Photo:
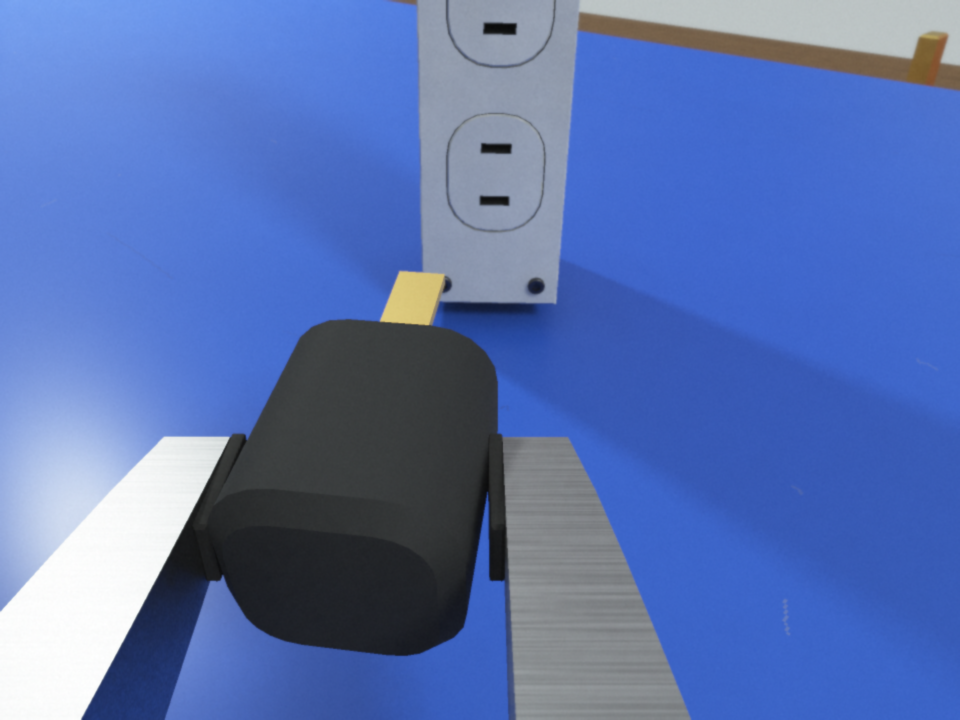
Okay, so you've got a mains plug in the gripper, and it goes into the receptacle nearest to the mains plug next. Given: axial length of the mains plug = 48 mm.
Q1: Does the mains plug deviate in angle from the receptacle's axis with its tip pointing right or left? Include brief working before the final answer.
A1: Tip at (425, 313)
30 mm back along its center line: (376, 464)
If it were straight, that would be at (409, 439)
The difference has a component of 34.5 px left
At about 8.84 px/mm, that's 34.5 / 8.84 = 3.9 mm
Its rear end leans asin(3.9 / 30) = 7° that way, so its tip points right
Answer: right

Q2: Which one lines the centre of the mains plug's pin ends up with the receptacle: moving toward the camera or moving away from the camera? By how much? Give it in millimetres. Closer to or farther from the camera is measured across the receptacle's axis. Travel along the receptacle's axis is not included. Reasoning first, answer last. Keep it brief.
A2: Tip at (425, 313), receptacle at (495, 175)
Gap along the axis ≈ 82.4 mm
Pushed straight in, it lands at (446, 145)
Its miss has a component of 27.9 px toward the camera
Scale that way ≈ 4.19 px/mm
Offset = 27.9 / 4.19 = 6.7 mm
Answer: away, 6.7 mm

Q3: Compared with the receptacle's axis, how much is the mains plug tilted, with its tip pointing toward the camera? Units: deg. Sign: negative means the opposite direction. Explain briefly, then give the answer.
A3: If it were straight, the mains plug would be seen about 28° from end-on
It's seen about 37° from end-on
Its rear end leans 37 - 28 = 9° away from the camera, so its tip points toward the camera
Answer: 9

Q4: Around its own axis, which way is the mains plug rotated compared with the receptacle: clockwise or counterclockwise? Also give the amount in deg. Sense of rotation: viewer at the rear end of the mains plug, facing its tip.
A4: counterclockwise, 1°

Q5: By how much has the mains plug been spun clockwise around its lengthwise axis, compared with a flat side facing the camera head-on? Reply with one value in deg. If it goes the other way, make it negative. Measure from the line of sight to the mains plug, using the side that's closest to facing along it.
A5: -17

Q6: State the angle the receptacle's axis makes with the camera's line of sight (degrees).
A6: 18°

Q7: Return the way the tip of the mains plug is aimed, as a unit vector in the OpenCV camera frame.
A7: [0.13, -0.62, 0.77]

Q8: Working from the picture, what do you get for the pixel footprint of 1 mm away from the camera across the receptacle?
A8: 4.1
